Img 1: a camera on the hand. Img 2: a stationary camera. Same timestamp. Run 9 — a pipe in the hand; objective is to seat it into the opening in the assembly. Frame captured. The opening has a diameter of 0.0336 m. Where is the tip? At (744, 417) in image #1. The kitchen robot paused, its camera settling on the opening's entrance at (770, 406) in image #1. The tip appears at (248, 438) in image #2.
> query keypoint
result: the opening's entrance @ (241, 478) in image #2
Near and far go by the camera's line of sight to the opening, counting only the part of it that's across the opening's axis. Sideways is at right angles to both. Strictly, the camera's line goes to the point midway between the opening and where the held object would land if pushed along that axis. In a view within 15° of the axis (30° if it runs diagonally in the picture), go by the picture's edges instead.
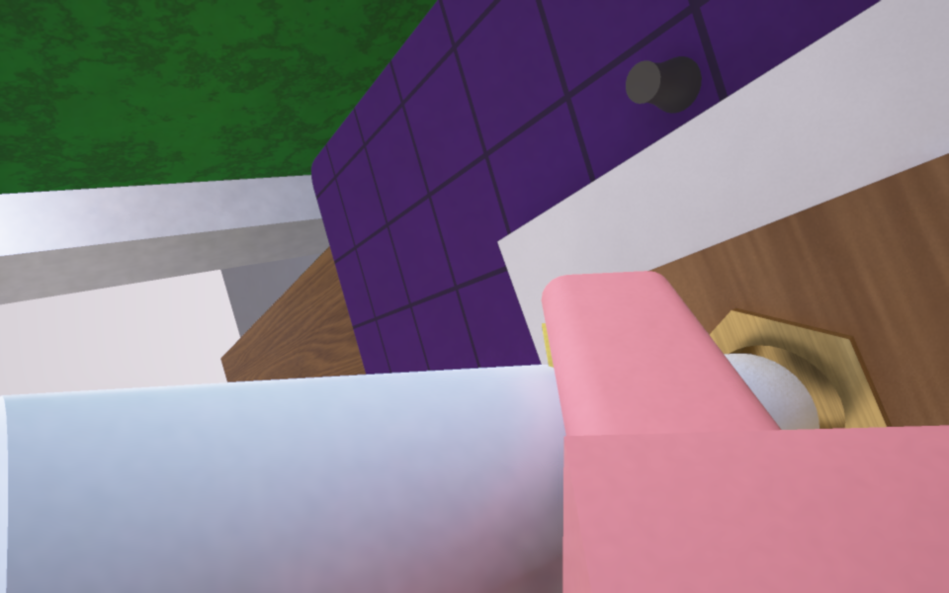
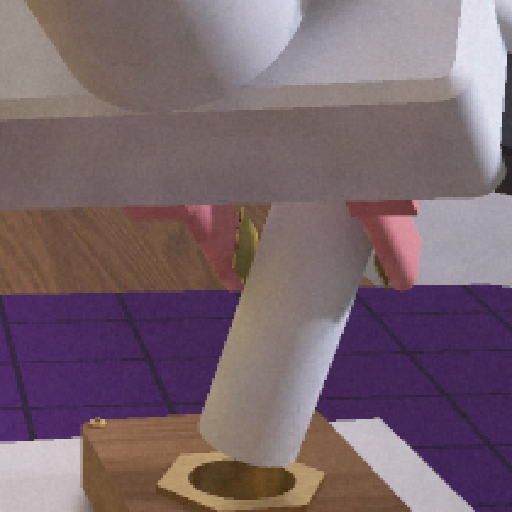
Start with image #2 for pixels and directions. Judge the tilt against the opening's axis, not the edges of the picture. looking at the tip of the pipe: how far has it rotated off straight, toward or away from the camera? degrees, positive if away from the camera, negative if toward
+7.2°

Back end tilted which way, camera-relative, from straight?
Toward the camera.

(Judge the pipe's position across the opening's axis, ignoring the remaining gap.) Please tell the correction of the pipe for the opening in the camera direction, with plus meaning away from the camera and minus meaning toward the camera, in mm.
-0.9 mm

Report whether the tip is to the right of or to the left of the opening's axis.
Right

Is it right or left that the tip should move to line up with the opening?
Left

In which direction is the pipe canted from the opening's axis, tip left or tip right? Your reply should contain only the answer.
Left

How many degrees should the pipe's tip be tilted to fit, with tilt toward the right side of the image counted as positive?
15.1°
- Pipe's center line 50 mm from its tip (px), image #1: (653, 446)
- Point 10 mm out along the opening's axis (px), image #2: (243, 448)
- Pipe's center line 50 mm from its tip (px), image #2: (297, 296)
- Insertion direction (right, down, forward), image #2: [-0.02, 0.95, 0.30]
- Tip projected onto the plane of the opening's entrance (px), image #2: (246, 478)
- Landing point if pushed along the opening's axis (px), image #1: (766, 400)

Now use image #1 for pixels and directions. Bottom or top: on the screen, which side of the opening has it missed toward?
top

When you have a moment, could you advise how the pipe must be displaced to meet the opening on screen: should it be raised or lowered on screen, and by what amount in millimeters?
Lowered, 1.7 mm
